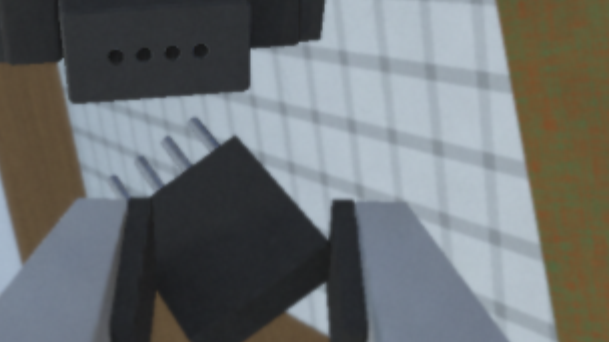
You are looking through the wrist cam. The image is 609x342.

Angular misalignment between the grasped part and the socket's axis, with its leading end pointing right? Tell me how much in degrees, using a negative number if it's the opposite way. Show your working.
Leading end at [153, 151]
20 mm back along its center line: [234, 259]
If it were straight, that would be at [173, 268]
The difference has a component of 61.5 px right
At about 10.86 px/mm, that's 61.5 / 10.86 = 5.7 mm
Its back end leans asin(5.7 / 20) = 17° that way, so its leading end points left
So: -17
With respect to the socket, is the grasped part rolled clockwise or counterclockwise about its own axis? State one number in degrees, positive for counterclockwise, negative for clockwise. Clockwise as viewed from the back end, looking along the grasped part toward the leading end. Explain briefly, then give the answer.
Across its leading end, its midline runs from [108, 184] to [198, 119]
Matched to the socket, that would run from [100, 164] to [203, 138]
So it's rolled about 27° counterclockwise
So: 27
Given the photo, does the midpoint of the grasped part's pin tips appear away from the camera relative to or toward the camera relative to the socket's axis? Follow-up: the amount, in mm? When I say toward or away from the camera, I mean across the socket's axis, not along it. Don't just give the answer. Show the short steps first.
Leading end at [153, 151], socket at [158, 54]
Gap along the axis ≈ 23.7 mm
Pushed straight in, it lands at [135, 48]
Its miss has a component of 10.3 px toward the camera
Scale that way ≈ 7.36 px/mm
Offset = 10.3 / 7.36 = 1.4 mm
So: toward, 1.4 mm
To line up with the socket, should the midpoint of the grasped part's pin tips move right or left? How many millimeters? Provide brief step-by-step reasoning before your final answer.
Leading end at [153, 151], socket at [158, 54]
Gap along the axis ≈ 23.7 mm
Pushed straight in, it lands at [135, 48]
Its miss has a component of 22.1 px left
Scale that way ≈ 8.14 px/mm
Offset = 22.1 / 8.14 = 2.7 mm
So: right, 2.7 mm
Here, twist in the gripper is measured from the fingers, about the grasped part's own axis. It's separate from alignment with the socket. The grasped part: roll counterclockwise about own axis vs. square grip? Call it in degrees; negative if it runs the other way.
26
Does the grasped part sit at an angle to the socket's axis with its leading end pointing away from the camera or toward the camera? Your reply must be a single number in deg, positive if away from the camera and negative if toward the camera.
-3
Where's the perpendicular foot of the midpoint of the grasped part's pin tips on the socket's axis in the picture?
[180, 157]
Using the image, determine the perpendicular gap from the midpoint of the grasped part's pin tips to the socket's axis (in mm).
3.1 mm
